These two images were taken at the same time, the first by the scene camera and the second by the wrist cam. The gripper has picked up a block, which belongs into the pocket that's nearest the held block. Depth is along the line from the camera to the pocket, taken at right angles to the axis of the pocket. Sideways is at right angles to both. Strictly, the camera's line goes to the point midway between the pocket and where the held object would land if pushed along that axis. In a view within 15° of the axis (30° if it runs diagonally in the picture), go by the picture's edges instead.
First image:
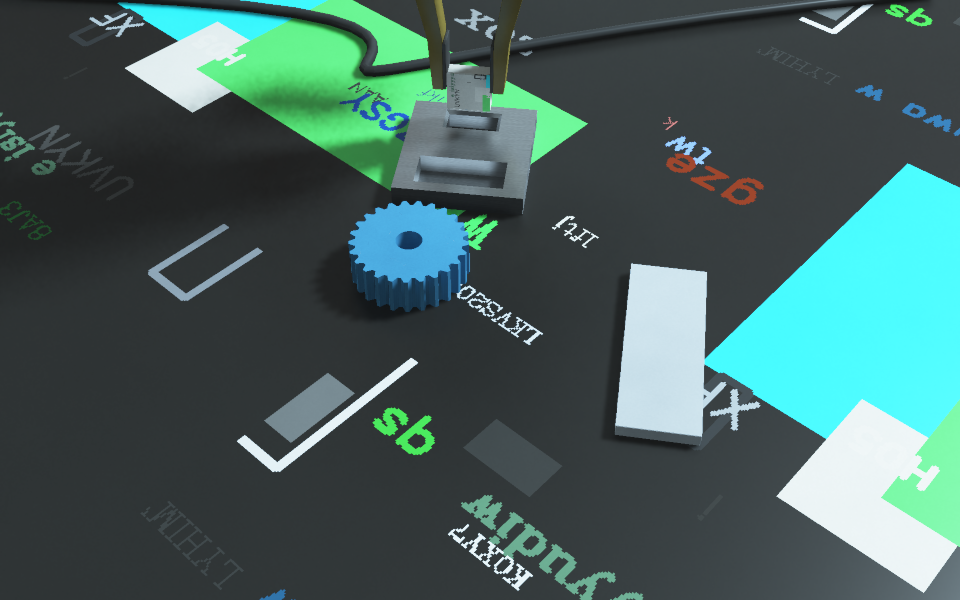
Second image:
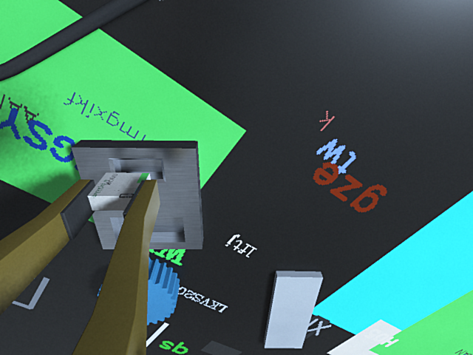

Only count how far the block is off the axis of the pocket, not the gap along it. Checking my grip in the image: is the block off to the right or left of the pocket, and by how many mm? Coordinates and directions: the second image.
Left, 1 mm
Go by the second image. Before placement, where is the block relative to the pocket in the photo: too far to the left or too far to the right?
It's too far to the left.
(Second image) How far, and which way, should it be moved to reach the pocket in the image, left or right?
1 mm right
